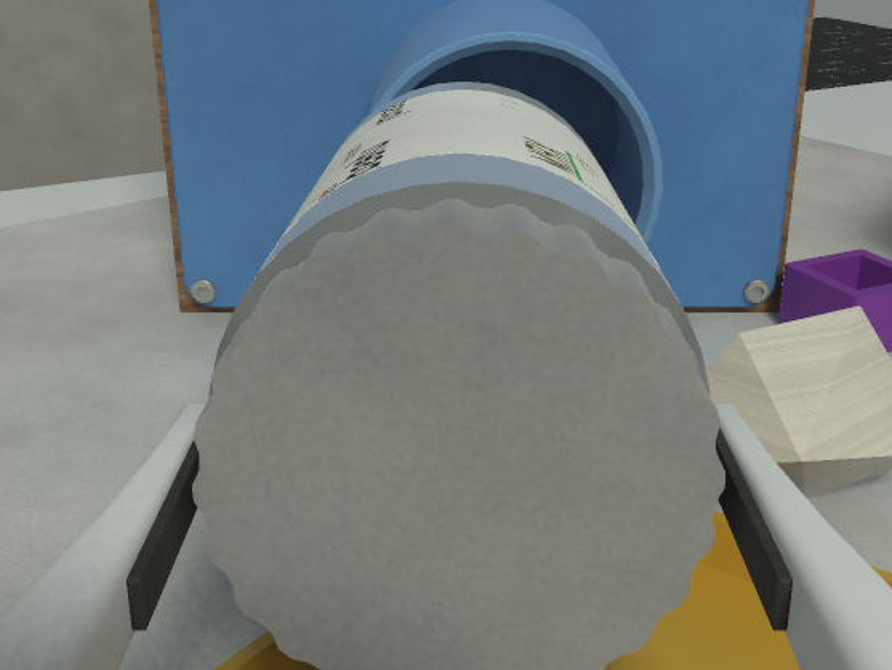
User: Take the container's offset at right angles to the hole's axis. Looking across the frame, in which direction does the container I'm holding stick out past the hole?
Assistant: To the left.
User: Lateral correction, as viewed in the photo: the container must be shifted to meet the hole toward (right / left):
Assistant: Right
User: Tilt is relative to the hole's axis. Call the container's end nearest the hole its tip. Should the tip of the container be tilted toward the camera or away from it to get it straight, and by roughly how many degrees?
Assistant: Toward the camera, 5°
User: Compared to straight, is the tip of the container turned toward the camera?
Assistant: No
